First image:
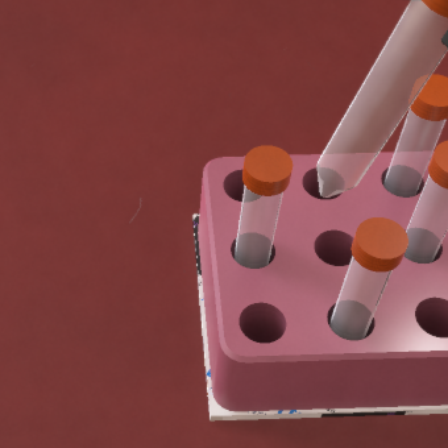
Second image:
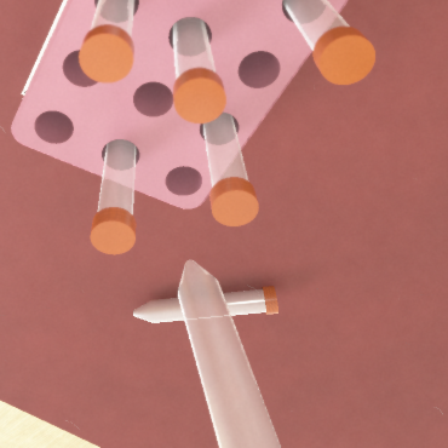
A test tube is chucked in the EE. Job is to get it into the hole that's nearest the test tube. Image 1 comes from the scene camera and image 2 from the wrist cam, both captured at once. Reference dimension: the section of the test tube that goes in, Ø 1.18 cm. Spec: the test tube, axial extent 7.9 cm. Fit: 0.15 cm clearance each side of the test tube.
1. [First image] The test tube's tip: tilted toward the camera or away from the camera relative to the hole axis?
Away

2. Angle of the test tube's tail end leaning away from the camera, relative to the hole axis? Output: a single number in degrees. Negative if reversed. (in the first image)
-3

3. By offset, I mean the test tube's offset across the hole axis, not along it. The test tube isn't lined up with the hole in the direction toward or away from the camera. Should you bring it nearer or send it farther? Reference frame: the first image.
Nearer

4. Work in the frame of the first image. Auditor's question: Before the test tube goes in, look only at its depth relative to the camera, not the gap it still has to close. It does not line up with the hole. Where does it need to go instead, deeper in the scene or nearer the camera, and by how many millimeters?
Nearer the camera, 10.6 mm

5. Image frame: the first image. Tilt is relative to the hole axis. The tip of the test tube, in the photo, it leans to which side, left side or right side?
left

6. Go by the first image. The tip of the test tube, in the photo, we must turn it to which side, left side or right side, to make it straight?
right

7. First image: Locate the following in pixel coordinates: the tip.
[325, 193]

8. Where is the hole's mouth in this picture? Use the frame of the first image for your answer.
[262, 322]

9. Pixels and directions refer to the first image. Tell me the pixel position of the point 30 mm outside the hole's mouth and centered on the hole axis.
[274, 269]

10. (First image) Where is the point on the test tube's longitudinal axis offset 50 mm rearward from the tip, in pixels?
[402, 69]

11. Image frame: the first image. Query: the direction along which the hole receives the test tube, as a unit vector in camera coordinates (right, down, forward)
[0.01, 0.58, 0.82]

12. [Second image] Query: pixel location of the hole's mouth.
[183, 181]

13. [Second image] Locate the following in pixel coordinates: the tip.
[190, 263]

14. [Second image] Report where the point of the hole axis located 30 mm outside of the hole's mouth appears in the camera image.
[188, 236]

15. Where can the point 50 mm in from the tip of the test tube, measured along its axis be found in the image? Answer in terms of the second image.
[244, 431]

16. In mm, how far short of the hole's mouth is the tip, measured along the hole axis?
55.0 mm

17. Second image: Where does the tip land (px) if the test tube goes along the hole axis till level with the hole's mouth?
[181, 153]

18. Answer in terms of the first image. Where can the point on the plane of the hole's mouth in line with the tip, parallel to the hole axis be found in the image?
[295, 301]
